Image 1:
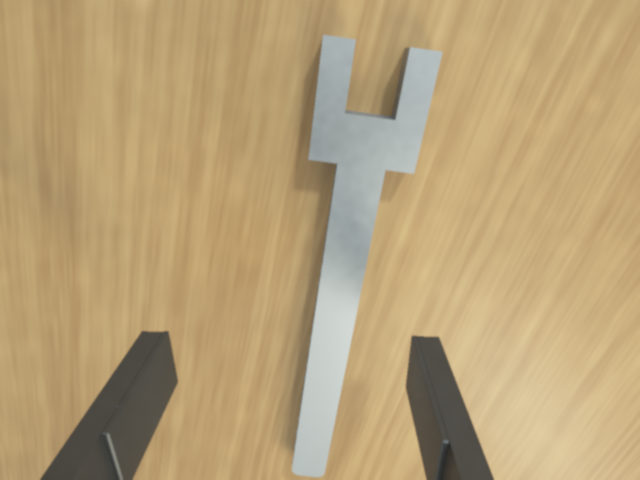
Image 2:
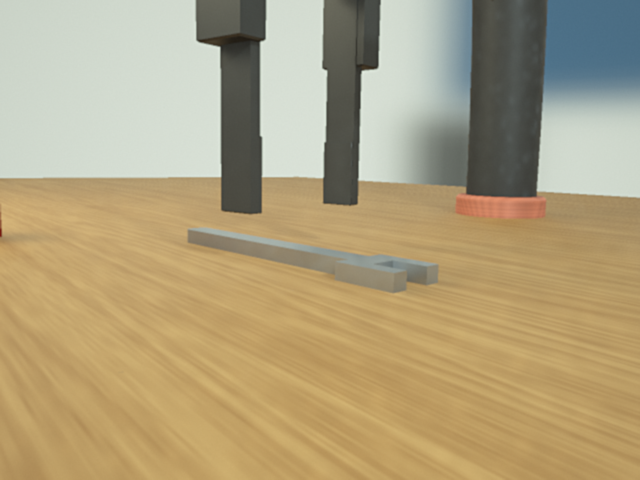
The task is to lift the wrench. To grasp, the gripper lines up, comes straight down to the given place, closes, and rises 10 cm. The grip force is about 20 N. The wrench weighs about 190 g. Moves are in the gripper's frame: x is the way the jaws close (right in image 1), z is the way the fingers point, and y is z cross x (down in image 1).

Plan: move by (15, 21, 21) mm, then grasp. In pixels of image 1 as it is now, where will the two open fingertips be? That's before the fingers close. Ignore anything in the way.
(239, 362) and (431, 366)

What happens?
It's held firmly, and lifts cleanly.

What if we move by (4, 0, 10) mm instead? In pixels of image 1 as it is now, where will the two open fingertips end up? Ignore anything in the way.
(197, 336) and (415, 340)
